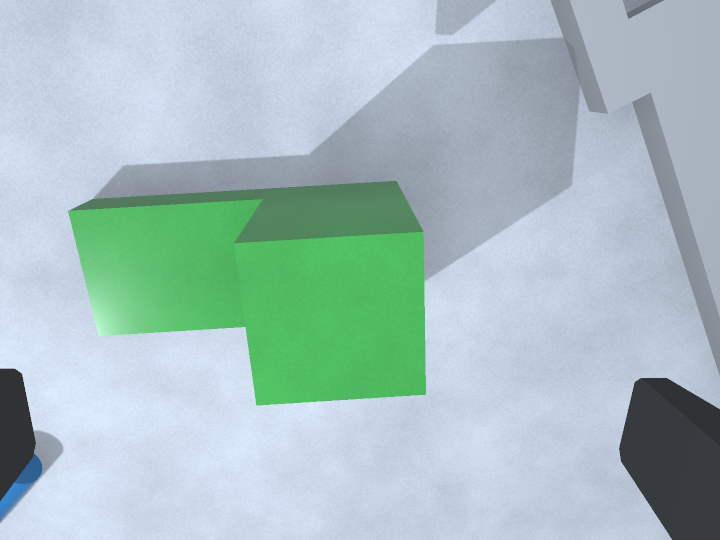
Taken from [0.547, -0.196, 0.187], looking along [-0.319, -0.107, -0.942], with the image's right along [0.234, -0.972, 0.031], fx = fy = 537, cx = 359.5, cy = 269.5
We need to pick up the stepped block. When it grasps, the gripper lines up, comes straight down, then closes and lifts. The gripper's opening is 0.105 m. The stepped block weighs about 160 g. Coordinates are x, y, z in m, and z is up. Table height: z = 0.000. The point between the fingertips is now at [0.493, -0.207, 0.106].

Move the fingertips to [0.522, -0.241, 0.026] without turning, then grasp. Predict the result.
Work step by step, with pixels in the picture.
Open fingertips: [294, 192] and [634, 202]
Their height above the table: 0.026 m
Way in: a finger hits the stepped block at [280, 256].
Answer: A finger hits the stepped block on the way in.

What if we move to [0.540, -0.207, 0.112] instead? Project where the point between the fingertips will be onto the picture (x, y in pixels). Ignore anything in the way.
[410, 150]

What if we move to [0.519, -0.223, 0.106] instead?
[461, 295]

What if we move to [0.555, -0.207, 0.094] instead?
[421, 42]

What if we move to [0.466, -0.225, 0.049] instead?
[376, 384]

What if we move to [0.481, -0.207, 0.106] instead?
[320, 467]

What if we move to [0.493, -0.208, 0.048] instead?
[339, 290]

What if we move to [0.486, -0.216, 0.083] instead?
[366, 380]

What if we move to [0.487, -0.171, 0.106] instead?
[123, 403]
